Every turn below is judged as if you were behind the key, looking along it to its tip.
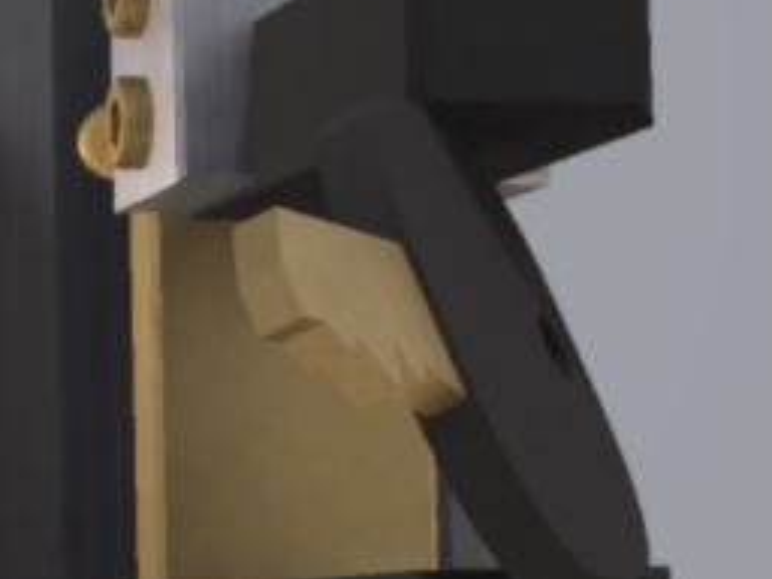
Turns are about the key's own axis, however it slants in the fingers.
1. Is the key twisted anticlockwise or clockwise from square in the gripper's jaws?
Clockwise
